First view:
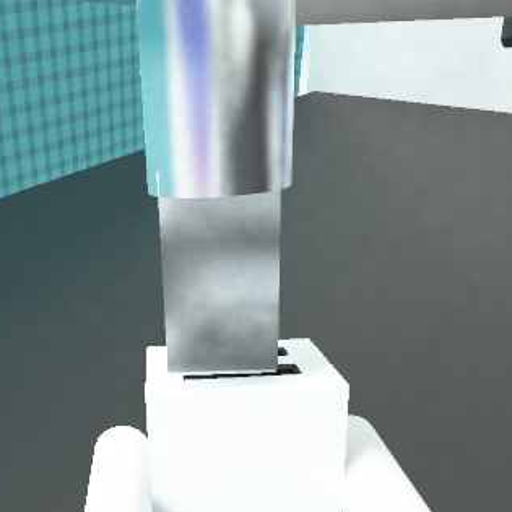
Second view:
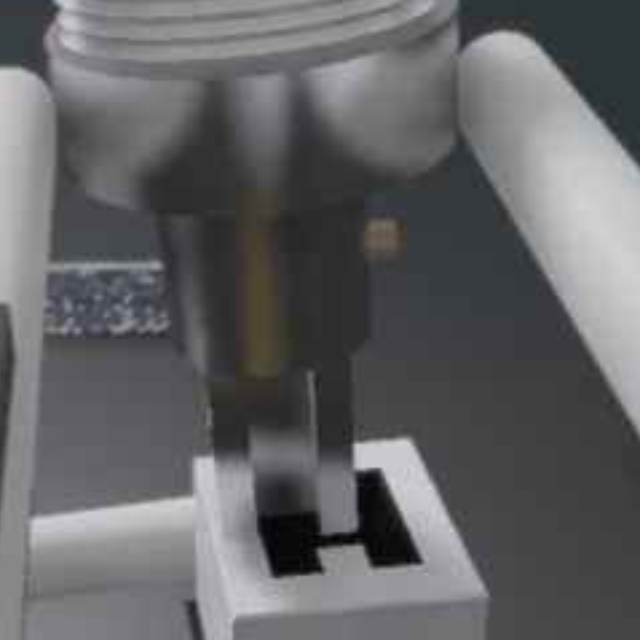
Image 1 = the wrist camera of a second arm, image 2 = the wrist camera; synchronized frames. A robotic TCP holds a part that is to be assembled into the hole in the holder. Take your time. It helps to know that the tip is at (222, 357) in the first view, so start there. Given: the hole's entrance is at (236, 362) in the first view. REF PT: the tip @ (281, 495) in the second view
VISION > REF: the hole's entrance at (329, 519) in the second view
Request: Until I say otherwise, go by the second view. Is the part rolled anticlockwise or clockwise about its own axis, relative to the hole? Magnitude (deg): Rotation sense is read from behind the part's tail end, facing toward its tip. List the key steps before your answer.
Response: Across its tip, its midline runs from (221, 500) to (342, 490)
Matched to the hole, that would run from (221, 504) to (341, 486)
So it's rolled about 5° clockwise
Answer: 5 degrees clockwise
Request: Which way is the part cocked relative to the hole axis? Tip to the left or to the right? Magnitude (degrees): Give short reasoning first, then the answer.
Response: Tip at (281, 495)
50 mm back along its center line: (252, 105)
If it were straight, that would be at (288, 103)
The difference has a component of 34.9 px to the left
At about 10.02 px/mm, that's 34.9 / 10.02 = 3.5 mm
Its tail end leans asin(3.5 / 50) = 4° that way, so its tip points to the right
Answer: 4 degrees right
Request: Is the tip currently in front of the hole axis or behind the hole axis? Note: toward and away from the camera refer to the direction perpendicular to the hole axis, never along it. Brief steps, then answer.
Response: The second view: tip at (281, 495), hole at (329, 519)
The first view: tip at (222, 357), hole at (236, 362)
Let g be the gap along the axis, d the offset away from the second view's camera, and s the offset to the right in the second view
s ≈ -5.6 mm
In the second view it looks 2.3 mm out along the axis: 0.76 g + 0.65 d + 0.02 s = 2.3
In the first view it looks -2.0 mm across the axis (right is positive): -0.99 d + 0.15 s = -2.0
Solving: g = 2.2 mm, d = 1.2 mm
Answer: Behind
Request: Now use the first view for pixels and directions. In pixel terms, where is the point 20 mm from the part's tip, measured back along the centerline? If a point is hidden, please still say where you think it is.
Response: (219, 215)
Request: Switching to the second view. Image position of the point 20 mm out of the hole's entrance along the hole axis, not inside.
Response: (334, 378)
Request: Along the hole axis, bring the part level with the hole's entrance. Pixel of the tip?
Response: (281, 509)
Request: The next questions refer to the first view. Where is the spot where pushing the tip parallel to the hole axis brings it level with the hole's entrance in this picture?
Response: (222, 371)
